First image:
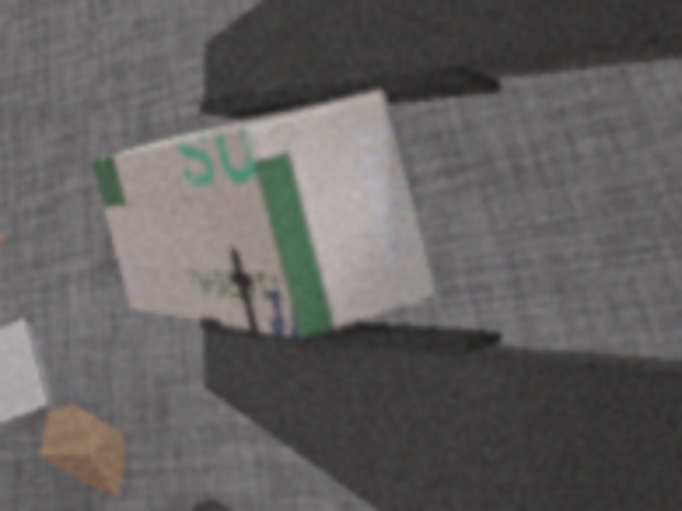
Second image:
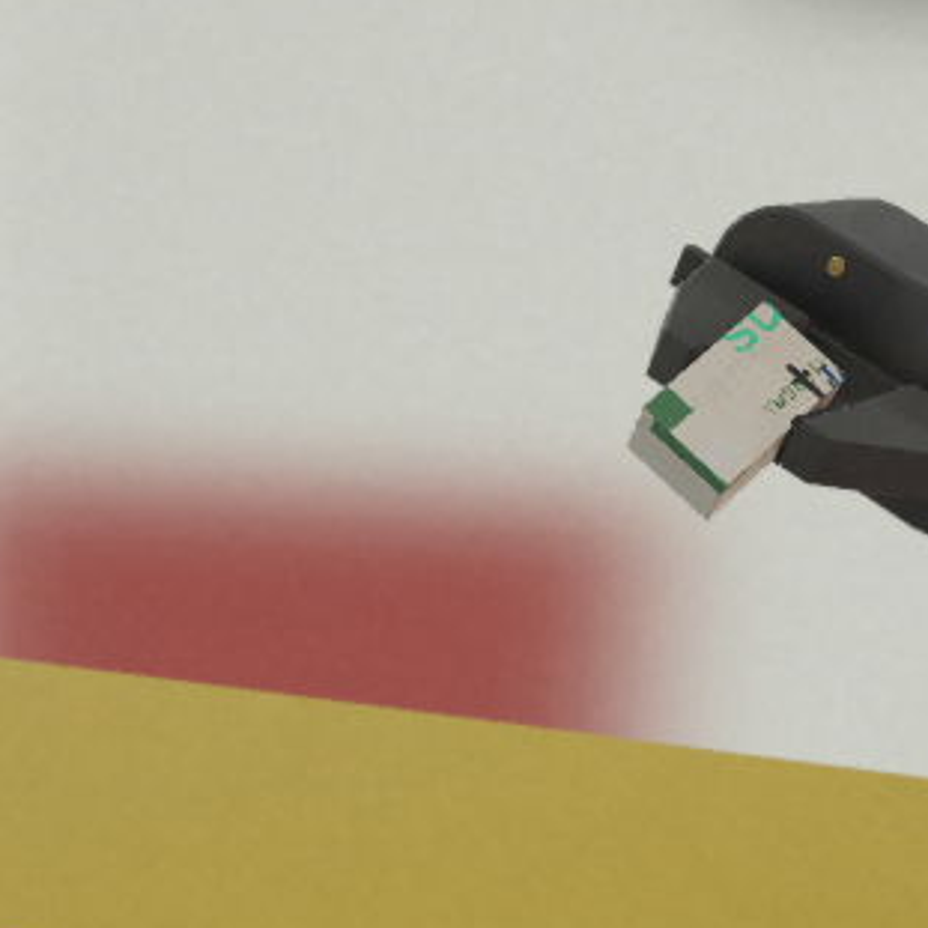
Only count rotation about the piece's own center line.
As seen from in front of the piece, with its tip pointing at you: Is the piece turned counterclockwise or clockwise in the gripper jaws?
Clockwise
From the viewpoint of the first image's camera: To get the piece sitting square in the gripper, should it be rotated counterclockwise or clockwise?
Clockwise
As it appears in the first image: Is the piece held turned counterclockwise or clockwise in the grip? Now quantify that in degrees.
15 degrees counterclockwise
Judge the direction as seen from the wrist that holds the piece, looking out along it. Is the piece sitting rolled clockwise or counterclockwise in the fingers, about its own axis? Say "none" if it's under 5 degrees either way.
Counterclockwise
